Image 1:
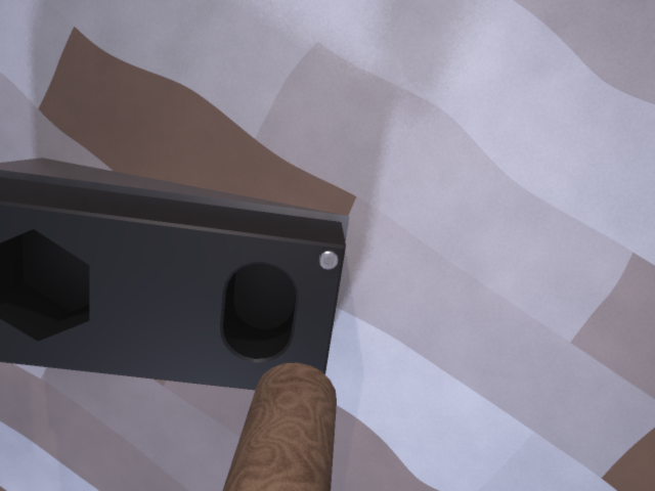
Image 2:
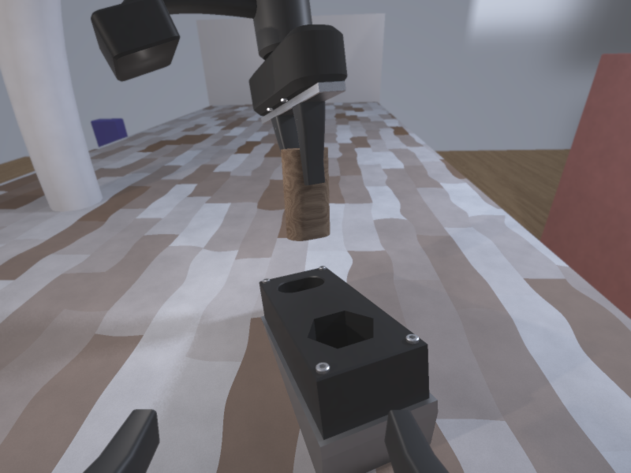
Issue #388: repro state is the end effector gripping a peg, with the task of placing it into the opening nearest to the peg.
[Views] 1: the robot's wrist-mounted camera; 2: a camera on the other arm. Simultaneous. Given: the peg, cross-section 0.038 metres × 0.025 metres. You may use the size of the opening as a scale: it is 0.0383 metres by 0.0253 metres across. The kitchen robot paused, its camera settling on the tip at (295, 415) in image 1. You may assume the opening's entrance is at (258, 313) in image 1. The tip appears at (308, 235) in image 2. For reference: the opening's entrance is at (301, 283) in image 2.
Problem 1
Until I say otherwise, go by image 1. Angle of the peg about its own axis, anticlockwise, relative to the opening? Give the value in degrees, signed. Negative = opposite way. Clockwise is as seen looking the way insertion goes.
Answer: 5

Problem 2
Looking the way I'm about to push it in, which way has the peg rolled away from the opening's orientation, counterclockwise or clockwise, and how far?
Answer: Counterclockwise, 5°.

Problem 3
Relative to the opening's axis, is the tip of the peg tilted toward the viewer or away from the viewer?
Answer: toward

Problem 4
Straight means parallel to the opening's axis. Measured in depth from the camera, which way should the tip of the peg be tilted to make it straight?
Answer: Away from the camera

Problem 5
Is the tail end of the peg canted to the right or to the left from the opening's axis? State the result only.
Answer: left

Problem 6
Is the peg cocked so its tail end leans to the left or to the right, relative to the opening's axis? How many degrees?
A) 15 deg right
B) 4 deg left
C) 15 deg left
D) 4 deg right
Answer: B

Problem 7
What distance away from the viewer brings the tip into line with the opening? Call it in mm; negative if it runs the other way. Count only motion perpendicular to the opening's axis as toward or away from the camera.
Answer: -16.1

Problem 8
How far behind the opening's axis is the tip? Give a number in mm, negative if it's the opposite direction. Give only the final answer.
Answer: 16.1
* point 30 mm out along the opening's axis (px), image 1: (248, 355)
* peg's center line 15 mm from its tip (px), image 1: (288, 450)
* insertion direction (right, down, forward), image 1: [-0.02, -0.30, 0.95]
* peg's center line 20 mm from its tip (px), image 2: (307, 212)
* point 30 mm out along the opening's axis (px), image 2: (296, 248)
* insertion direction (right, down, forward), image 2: [0.11, 0.96, 0.25]
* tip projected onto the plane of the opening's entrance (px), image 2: (313, 273)
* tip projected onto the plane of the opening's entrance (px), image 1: (298, 358)
